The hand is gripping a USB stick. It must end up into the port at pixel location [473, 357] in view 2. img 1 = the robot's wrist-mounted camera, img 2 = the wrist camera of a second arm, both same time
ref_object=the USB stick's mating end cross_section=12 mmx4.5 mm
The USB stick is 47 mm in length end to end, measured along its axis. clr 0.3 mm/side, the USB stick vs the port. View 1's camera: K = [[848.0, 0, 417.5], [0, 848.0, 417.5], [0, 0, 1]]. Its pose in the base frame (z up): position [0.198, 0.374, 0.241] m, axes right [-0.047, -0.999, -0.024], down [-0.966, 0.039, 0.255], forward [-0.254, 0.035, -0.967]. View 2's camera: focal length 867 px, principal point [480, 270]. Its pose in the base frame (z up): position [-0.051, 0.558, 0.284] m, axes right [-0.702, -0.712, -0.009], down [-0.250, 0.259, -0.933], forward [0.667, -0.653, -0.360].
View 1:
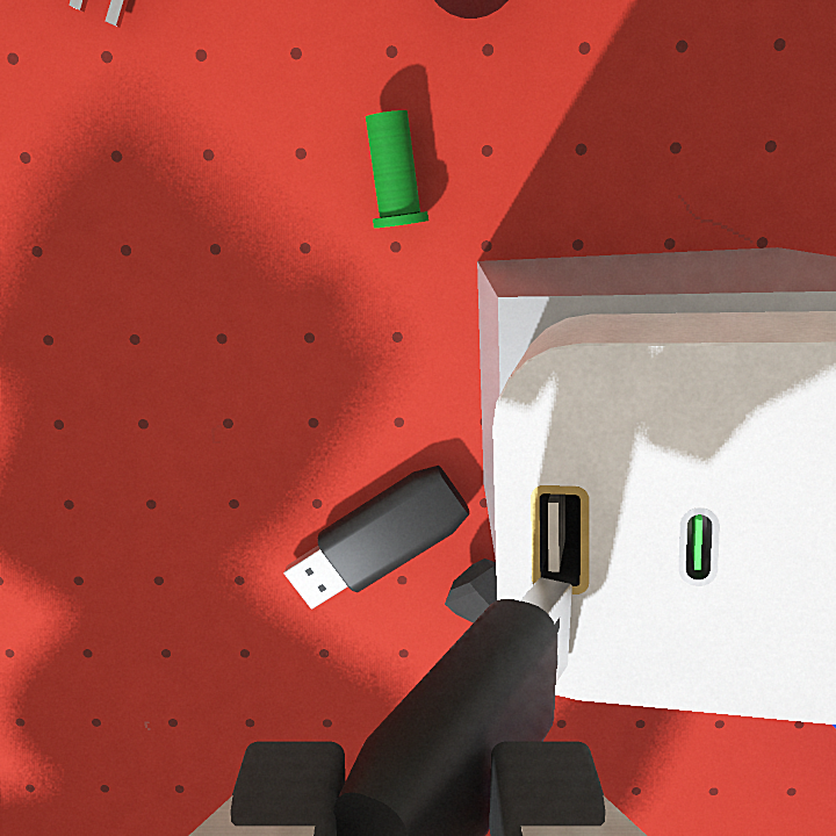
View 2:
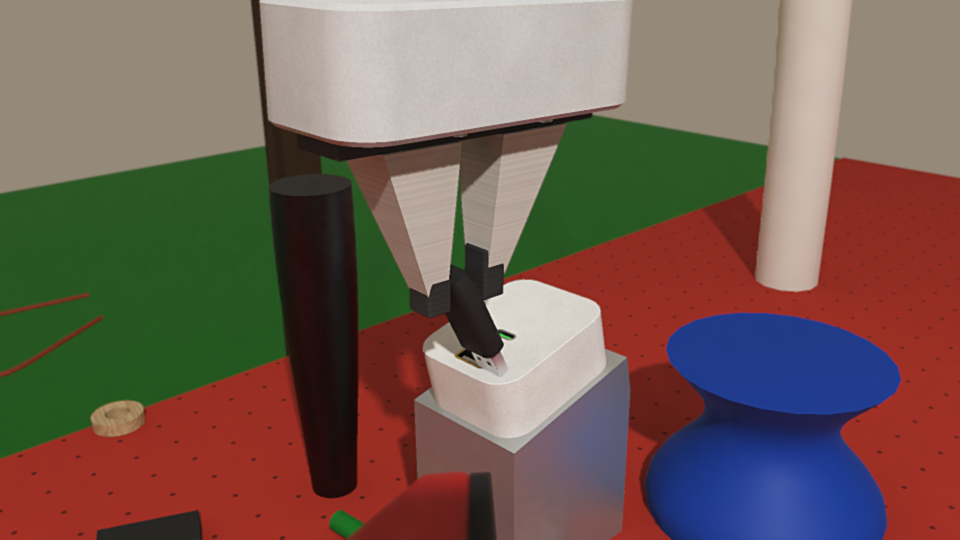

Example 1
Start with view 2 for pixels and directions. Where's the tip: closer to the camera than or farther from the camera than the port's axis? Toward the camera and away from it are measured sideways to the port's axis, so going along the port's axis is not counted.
Closer
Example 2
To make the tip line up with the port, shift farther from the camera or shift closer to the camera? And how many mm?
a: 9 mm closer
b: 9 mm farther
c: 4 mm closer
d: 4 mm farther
b
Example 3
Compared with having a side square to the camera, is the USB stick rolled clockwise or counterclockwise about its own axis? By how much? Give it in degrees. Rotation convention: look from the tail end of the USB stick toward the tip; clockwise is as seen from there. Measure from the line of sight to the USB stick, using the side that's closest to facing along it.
Counterclockwise, 27 deg
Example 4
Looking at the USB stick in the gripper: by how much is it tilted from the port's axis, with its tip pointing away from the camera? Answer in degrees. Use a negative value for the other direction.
8
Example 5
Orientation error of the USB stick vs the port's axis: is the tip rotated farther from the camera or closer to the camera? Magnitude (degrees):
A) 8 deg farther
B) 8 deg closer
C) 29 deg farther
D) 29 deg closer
A
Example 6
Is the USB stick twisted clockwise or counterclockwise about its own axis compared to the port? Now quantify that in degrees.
Clockwise, 3 deg
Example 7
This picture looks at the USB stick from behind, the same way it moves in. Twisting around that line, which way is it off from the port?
Clockwise.
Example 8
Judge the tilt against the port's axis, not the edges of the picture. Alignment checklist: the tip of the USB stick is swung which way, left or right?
right
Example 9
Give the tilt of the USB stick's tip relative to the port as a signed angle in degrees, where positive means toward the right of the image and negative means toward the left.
+11°
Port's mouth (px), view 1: [559, 540]
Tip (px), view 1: [553, 621]
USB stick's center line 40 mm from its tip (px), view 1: [409, 815]
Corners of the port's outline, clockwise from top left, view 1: [539, 493], [580, 494], [580, 586], [540, 584]
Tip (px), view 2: [493, 367]
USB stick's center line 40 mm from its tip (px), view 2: [454, 287]
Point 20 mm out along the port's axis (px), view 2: [464, 312]
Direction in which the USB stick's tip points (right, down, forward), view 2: [0.33, 0.72, 0.61]
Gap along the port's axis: 1 mm
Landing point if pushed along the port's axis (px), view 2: [493, 368]
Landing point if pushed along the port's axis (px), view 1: [554, 619]
